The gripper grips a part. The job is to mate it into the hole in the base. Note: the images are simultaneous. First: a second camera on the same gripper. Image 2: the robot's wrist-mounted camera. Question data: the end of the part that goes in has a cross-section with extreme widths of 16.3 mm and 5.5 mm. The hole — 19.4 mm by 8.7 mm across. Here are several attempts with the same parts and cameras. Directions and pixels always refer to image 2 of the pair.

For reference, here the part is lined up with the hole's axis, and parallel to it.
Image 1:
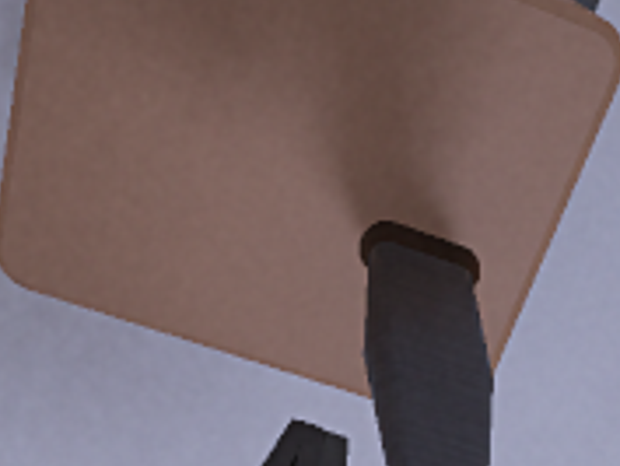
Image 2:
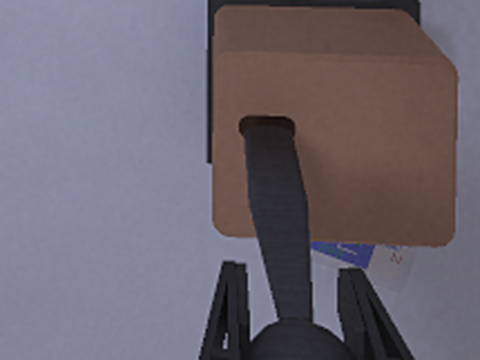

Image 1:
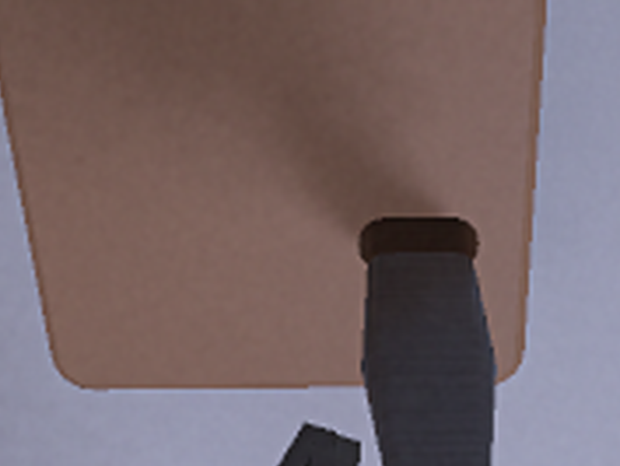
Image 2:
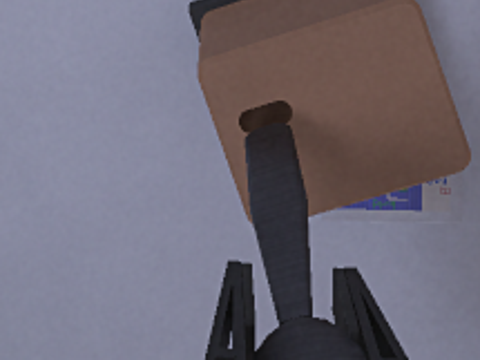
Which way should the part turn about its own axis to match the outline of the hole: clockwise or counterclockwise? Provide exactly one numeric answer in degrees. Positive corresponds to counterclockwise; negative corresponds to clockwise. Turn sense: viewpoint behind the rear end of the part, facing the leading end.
0.0
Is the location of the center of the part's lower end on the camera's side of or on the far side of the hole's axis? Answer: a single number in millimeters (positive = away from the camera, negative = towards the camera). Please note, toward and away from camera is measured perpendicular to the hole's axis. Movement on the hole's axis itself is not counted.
-0.2
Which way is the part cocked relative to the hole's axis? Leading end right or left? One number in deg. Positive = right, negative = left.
0.0
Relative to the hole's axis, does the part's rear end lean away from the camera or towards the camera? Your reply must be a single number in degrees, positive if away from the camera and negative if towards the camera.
-0.7
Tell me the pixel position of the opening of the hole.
(265, 117)
